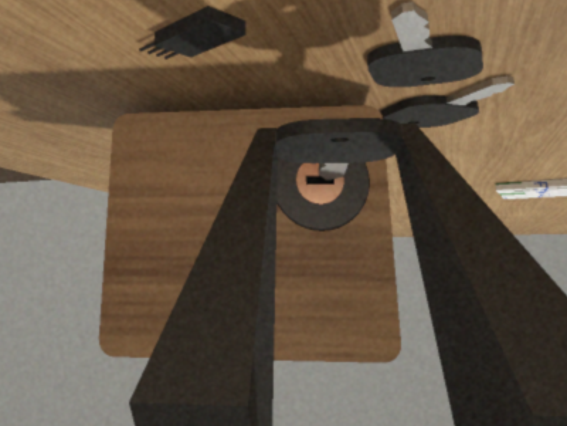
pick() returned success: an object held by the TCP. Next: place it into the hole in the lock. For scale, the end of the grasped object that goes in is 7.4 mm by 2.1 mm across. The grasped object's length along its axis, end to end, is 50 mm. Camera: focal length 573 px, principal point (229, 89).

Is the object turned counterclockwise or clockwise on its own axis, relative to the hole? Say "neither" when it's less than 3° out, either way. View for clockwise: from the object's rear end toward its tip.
neither

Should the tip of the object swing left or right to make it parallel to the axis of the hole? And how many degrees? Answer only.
right, 1°

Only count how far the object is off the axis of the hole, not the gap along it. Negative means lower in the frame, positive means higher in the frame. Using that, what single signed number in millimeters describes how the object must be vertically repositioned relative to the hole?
-1.1 mm

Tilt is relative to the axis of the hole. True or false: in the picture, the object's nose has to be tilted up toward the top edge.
True

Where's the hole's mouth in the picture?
(319, 179)

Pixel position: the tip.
(329, 175)

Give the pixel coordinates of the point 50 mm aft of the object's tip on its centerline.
(341, 125)

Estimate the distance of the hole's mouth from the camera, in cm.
16.9 cm

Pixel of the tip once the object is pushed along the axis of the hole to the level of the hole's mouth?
(329, 175)

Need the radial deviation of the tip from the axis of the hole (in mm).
2.9 mm
